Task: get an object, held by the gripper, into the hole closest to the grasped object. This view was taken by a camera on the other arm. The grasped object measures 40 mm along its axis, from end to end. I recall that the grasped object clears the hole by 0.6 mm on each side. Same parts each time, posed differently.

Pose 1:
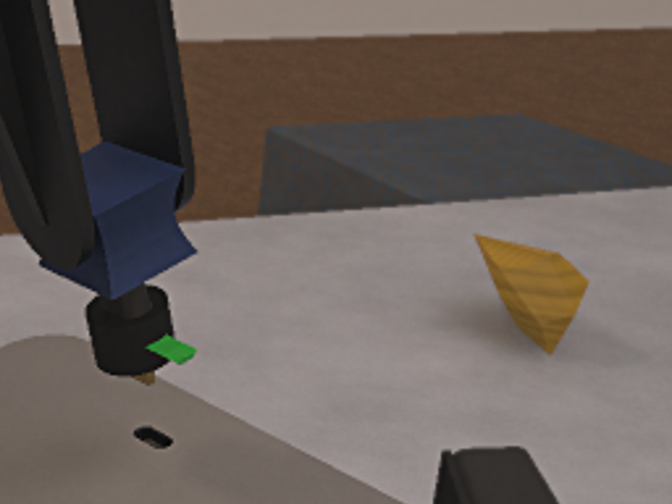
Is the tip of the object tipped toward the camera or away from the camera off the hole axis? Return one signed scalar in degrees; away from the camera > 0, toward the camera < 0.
0

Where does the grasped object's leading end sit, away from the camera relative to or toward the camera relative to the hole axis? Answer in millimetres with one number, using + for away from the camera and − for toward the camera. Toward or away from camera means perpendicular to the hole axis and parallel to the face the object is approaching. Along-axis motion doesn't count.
0

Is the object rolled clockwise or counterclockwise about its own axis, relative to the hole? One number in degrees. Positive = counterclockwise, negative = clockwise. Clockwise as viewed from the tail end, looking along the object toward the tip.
0

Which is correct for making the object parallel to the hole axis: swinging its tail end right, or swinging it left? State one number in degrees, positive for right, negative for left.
0

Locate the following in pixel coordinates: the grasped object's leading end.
(140, 377)

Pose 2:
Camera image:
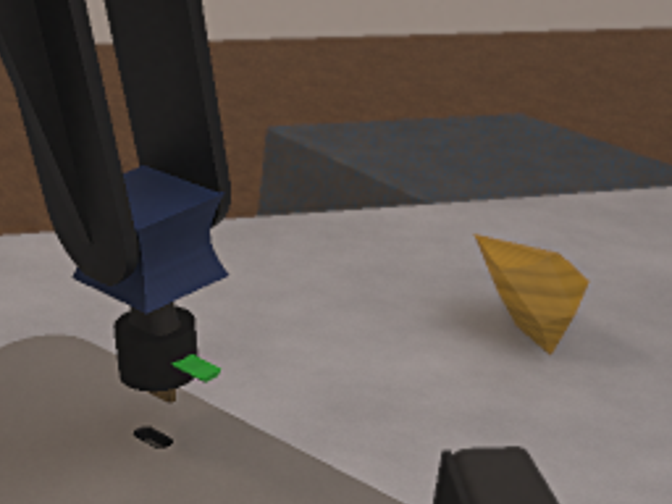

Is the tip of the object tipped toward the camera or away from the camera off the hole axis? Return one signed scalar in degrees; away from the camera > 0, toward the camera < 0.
-2

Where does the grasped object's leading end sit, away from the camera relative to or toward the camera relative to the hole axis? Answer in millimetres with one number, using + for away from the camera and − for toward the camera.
+4

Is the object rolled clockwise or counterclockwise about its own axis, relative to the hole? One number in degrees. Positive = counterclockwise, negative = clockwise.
0

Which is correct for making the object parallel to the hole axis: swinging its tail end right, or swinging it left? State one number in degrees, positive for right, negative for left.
-5

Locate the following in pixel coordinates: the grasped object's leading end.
(161, 395)

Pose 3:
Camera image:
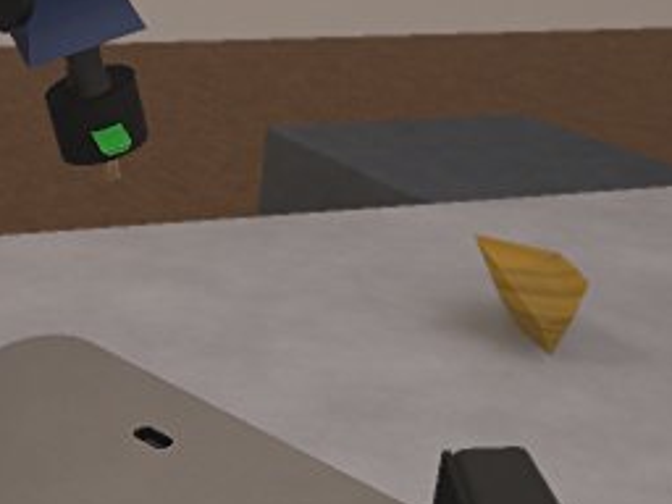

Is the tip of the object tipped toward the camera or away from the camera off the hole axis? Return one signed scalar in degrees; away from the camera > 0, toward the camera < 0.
-1

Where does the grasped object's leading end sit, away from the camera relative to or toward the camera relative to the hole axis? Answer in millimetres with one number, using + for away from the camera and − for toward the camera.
0

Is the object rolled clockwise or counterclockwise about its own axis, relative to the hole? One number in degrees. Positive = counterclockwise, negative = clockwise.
-25

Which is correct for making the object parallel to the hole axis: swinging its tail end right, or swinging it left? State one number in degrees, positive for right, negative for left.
+3

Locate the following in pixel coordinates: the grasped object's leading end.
(112, 172)
